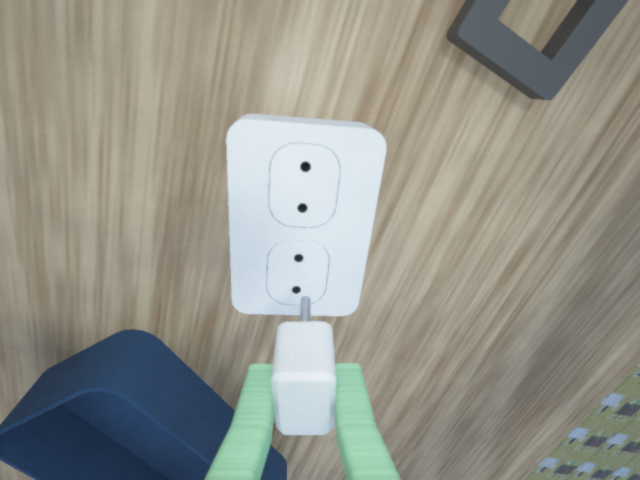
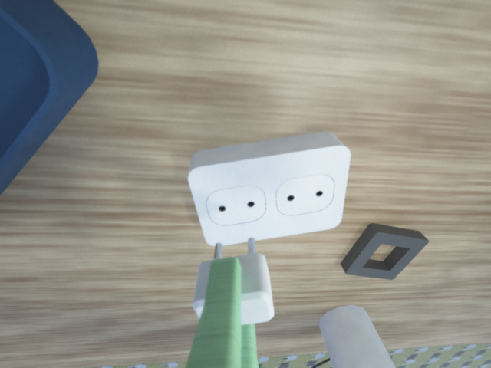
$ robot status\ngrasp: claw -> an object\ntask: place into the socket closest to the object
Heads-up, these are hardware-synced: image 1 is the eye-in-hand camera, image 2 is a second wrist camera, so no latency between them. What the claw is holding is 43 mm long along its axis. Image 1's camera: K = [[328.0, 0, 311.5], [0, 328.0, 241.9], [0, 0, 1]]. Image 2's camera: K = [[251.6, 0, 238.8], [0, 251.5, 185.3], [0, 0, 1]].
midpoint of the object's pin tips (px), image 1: (306,315)
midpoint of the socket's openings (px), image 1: (297,274)
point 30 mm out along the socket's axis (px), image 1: (299,312)
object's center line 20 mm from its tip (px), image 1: (305,352)
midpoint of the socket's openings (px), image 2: (236,206)
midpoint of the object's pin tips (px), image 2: (235,242)
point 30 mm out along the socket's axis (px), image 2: (240,240)
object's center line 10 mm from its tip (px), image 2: (234,255)
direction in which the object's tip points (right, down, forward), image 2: [0.00, -0.52, 0.86]
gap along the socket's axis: 27.8 mm
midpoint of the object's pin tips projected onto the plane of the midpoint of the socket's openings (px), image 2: (232,211)
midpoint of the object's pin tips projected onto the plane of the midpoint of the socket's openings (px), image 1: (303,280)

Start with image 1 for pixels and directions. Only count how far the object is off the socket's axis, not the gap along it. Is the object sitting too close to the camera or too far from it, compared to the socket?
Too far

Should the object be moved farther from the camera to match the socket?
No

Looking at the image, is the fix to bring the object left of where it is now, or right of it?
The fix is to bring it left.

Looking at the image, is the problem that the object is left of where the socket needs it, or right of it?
It's right of it.

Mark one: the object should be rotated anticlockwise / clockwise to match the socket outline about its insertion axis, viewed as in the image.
clockwise

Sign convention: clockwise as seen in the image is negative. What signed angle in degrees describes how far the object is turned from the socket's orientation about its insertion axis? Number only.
5

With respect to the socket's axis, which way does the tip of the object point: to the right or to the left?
right

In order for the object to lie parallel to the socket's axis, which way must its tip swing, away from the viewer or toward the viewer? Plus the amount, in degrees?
4° away
